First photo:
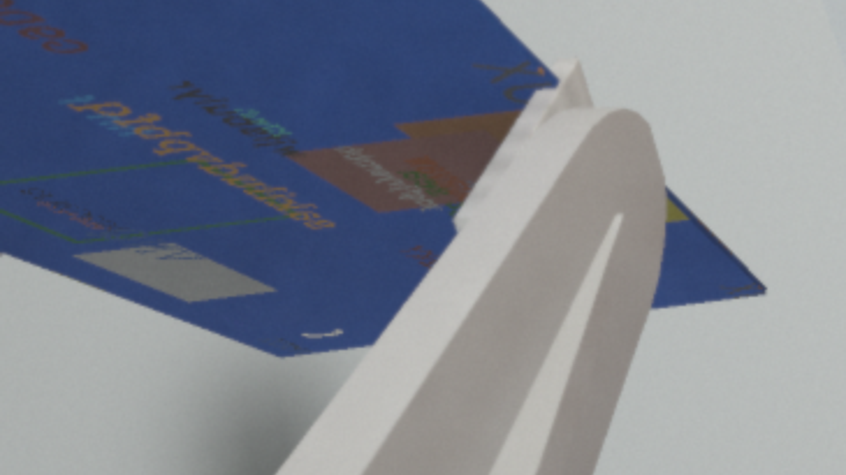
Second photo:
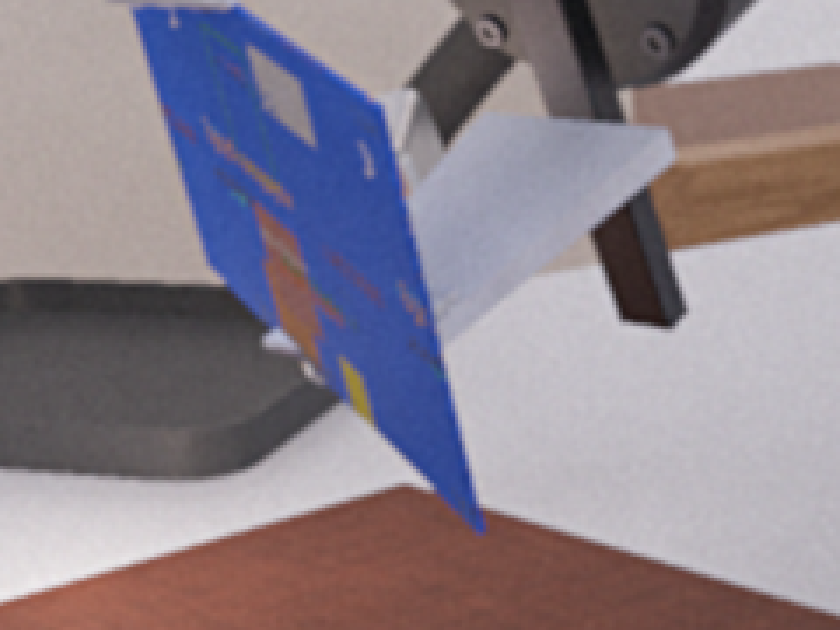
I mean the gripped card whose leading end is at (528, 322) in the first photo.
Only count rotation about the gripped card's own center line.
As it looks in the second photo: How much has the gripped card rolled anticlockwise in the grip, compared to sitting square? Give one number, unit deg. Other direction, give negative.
-7
